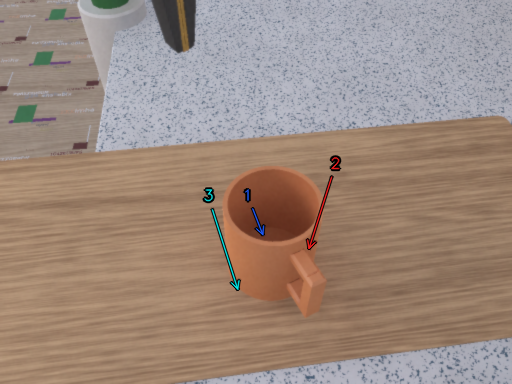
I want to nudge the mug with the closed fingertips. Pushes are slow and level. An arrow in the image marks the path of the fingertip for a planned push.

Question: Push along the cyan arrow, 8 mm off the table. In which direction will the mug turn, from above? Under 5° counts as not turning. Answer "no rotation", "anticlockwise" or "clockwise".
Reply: anticlockwise

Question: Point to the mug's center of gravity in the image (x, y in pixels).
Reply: (275, 244)
